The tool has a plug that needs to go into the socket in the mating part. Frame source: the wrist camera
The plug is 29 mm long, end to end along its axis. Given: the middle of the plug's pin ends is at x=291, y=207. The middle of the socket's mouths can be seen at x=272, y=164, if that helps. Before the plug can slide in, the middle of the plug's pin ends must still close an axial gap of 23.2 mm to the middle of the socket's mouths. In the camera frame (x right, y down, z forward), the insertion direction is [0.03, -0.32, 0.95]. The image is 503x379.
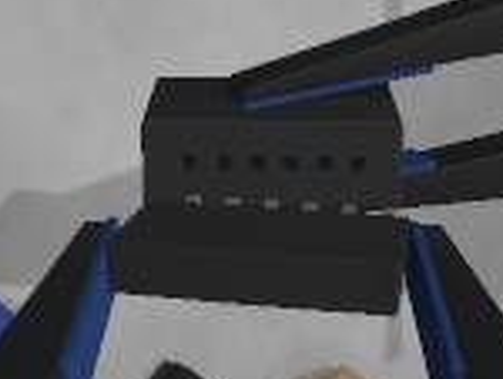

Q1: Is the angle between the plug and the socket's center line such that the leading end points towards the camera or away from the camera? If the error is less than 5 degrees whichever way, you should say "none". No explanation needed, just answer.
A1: away
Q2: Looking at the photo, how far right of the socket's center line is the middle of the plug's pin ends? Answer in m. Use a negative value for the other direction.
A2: +0.003
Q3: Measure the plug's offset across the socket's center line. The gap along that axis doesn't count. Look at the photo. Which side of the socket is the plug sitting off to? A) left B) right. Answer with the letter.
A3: B
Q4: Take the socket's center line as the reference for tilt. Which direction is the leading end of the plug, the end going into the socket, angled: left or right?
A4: right
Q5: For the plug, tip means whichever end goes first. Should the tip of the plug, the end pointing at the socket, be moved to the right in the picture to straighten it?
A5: No
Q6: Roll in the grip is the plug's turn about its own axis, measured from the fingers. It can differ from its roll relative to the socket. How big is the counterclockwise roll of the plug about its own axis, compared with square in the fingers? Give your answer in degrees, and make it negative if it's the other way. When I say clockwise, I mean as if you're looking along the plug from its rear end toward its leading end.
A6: -1
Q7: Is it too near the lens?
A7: Yes
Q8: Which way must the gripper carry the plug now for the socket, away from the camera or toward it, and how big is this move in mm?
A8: Away from the camera, 3 mm.
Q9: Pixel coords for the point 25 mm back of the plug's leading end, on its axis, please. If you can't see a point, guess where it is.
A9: x=256, y=267
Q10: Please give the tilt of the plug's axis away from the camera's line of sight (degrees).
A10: 18 degrees
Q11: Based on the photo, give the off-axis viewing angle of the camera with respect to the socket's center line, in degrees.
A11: 20 degrees
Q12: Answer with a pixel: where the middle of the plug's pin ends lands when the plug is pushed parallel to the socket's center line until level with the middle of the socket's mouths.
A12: x=288, y=148
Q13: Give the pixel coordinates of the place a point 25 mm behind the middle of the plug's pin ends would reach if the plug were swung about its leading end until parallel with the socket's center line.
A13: x=295, y=292
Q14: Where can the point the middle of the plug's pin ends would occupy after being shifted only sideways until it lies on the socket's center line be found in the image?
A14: x=272, y=225
